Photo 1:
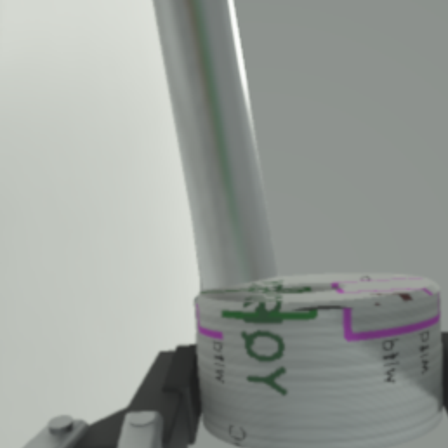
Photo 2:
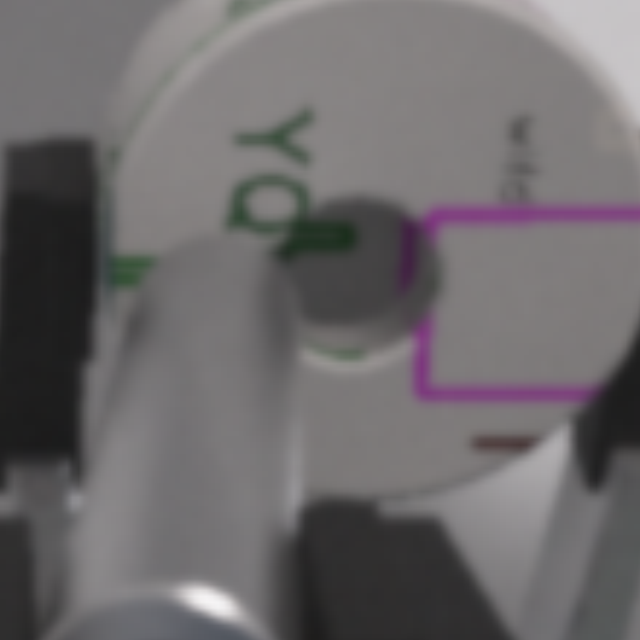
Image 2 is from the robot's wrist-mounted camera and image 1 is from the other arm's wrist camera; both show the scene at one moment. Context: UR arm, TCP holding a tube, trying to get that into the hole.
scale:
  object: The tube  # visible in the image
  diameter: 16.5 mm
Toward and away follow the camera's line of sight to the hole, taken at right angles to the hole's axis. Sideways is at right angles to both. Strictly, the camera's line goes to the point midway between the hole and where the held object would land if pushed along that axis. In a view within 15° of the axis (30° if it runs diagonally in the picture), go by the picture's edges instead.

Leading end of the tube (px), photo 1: (241, 282)
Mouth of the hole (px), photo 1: (304, 287)
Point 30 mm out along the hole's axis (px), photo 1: (297, 148)
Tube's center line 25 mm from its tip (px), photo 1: (221, 167)
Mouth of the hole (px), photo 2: (354, 283)
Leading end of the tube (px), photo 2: (216, 317)
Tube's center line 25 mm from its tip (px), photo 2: (205, 393)
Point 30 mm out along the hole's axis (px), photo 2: (403, 391)
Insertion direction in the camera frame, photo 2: [0.06, -0.36, 0.93]
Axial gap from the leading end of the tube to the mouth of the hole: 2 mm
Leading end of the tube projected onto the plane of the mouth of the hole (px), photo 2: (214, 310)
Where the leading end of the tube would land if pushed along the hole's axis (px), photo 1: (241, 292)

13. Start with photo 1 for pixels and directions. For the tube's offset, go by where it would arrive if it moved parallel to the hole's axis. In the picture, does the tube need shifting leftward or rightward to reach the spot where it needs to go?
It needs shifting rightward.

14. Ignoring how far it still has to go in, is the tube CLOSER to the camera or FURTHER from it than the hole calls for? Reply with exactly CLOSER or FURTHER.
CLOSER

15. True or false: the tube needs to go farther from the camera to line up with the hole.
True

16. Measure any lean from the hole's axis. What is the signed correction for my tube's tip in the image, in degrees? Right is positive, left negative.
-6°

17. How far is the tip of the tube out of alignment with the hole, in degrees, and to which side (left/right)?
6 degrees, right

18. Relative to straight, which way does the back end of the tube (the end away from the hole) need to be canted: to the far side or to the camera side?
Camera side

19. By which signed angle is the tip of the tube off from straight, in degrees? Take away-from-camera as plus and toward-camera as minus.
-3°
